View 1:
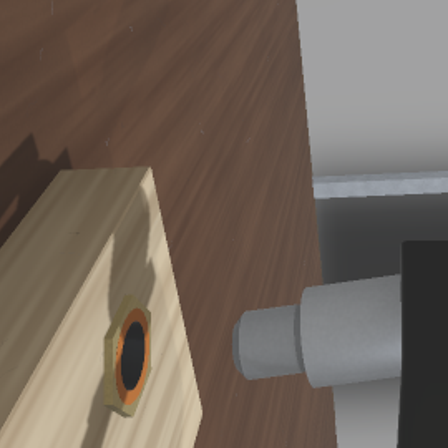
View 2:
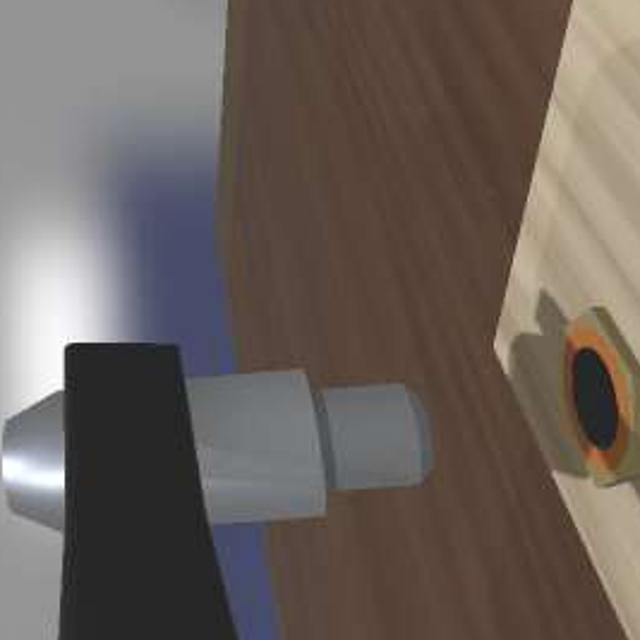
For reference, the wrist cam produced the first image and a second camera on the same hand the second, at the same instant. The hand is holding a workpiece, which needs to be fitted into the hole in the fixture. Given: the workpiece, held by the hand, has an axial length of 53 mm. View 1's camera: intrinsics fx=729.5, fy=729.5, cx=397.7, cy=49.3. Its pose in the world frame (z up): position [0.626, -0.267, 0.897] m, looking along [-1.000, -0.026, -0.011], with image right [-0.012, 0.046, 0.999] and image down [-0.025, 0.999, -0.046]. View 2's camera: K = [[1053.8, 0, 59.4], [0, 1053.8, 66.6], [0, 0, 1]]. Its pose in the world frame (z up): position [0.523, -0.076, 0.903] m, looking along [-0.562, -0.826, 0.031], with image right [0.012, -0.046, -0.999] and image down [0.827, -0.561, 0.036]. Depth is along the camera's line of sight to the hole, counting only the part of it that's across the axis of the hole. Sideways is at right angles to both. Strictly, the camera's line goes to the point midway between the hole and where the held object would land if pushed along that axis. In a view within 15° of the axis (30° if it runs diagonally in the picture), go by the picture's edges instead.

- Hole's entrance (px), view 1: [133, 355]
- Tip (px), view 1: [238, 346]
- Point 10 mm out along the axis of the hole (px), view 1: [184, 353]
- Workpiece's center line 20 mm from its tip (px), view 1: [341, 332]
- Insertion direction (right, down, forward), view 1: [-1.00, 0.05, 0.01]
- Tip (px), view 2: [424, 431]
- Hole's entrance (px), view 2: [593, 397]
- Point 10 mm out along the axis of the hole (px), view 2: [513, 399]
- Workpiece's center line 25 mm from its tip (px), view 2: [226, 447]
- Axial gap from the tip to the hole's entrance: 21.5 mm
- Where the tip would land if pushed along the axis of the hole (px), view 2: [595, 427]
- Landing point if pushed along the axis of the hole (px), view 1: [126, 351]
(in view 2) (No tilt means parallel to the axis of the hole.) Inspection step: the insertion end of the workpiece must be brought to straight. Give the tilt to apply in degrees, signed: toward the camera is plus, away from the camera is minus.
-5°
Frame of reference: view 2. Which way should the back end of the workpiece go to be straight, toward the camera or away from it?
Toward the camera, by 5°.
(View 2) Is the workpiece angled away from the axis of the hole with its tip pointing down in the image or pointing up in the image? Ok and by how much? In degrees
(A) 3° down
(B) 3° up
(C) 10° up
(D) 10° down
B
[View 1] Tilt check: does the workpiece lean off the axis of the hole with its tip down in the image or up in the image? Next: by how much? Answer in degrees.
5° down
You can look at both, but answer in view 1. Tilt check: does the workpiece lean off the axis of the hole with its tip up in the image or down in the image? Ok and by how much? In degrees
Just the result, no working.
5° down
